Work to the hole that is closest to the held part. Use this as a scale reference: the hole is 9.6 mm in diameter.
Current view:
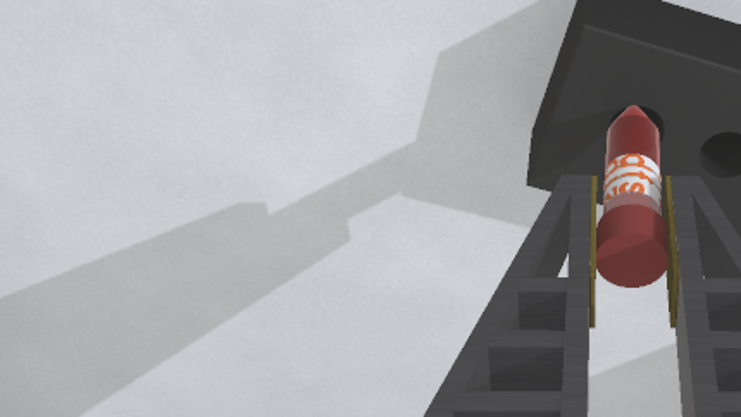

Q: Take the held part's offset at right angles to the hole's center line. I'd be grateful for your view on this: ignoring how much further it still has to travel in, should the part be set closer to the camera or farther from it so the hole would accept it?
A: farther
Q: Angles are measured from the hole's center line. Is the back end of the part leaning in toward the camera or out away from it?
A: away
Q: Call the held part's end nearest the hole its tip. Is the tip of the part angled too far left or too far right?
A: Too far right
